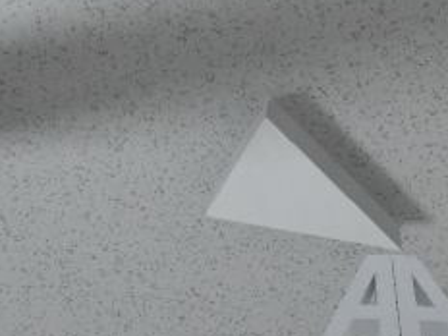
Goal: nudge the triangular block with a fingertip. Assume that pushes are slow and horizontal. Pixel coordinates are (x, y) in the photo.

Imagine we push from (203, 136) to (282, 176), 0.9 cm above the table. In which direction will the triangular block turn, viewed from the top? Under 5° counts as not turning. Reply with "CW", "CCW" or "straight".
straight
